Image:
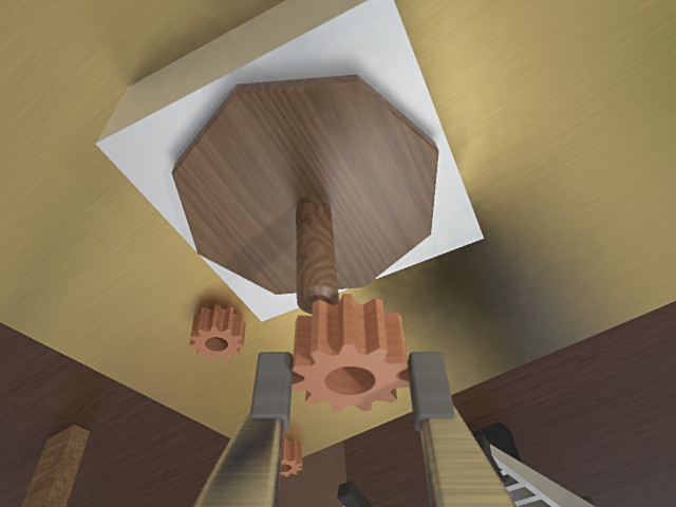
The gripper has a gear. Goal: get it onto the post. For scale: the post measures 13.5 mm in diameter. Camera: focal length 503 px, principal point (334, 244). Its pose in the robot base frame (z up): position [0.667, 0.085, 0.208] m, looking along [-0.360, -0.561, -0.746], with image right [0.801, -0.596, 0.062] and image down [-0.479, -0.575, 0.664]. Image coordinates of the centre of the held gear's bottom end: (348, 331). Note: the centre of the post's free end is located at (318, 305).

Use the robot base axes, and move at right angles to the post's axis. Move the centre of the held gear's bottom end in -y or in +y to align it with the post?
+y
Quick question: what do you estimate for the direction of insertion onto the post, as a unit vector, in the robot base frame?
[0.00, 0.00, -1.00]
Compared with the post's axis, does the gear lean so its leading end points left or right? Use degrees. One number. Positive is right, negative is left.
4
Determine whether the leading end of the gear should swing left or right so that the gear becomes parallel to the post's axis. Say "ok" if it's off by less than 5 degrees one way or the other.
ok
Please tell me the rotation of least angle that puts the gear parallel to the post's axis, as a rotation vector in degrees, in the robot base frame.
[2, 3, 0]
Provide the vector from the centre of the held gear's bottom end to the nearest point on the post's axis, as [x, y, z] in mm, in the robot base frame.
[-7.1, 5.1, 0.0]
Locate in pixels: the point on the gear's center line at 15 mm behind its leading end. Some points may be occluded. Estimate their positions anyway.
(350, 374)
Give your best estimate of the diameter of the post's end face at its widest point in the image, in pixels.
31 px
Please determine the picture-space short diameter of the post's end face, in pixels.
20 px
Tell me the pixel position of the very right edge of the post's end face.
(333, 304)
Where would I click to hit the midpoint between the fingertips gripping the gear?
(350, 359)
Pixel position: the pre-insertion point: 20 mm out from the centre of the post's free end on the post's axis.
(320, 358)
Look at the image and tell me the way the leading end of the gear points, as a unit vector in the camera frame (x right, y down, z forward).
[0.00, -0.67, 0.75]
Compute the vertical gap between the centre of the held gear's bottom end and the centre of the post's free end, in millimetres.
10.8 mm
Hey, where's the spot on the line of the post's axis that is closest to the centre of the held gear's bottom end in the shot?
(319, 332)
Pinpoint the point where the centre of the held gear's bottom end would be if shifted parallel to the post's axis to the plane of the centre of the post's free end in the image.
(346, 303)
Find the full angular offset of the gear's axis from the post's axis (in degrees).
4 degrees
